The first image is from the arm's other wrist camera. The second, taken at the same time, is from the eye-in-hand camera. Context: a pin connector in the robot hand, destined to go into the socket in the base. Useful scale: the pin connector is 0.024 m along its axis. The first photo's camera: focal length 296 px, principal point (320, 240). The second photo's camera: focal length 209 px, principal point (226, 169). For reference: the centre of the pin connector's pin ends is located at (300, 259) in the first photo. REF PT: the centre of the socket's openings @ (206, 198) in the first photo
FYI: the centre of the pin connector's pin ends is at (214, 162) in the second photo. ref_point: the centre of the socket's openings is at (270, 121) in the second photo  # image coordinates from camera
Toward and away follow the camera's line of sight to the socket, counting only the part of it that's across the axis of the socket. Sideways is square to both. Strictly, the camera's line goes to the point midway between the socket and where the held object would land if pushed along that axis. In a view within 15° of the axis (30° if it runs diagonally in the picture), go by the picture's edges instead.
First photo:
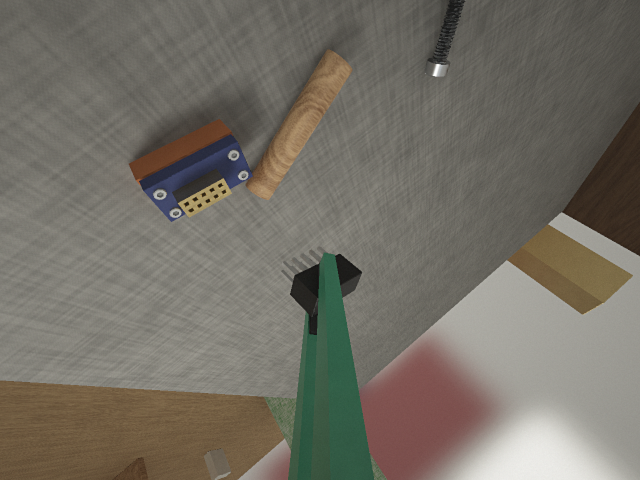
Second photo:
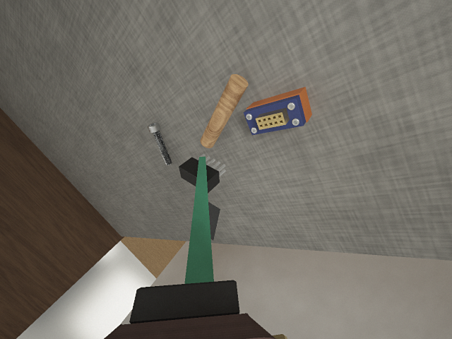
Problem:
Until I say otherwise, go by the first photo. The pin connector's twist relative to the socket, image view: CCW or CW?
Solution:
CW
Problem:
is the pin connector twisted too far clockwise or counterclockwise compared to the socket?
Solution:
clockwise
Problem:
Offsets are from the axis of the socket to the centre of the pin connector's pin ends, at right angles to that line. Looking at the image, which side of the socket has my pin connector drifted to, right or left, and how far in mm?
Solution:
Right, 19.7 mm
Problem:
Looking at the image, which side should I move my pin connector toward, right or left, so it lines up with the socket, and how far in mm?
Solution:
Left, 19.7 mm
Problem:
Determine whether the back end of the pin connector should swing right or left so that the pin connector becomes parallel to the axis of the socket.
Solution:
left
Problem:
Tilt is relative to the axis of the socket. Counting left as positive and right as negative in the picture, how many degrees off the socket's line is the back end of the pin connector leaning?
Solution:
-7.7°
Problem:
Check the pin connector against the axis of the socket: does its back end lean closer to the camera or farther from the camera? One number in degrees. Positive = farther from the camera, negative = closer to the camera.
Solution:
2.1
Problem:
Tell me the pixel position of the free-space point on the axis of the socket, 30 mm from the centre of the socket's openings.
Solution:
(227, 231)
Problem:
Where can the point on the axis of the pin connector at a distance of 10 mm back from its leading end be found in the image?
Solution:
(315, 273)
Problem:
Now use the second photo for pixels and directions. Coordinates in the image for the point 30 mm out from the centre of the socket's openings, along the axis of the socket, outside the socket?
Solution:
(256, 136)
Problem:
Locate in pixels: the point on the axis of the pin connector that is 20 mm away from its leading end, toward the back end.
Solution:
(196, 177)
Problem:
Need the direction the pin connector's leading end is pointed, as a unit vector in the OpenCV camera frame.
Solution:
[0.61, -0.54, 0.57]
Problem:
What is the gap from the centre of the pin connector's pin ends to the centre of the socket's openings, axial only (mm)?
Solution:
67.5 mm
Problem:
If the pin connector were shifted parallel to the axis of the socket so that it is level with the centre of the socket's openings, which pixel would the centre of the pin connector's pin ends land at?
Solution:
(251, 125)
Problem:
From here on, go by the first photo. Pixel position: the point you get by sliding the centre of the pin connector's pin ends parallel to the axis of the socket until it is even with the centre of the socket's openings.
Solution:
(238, 181)
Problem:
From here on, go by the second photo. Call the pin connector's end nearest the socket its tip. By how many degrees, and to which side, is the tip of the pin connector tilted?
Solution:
5.2° to the right
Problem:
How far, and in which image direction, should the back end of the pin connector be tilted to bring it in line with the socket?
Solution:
5.2° to the right
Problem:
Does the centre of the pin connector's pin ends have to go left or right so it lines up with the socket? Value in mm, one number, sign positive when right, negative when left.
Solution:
10.4
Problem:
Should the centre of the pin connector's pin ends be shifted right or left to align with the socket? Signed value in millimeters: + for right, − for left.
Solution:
10.4
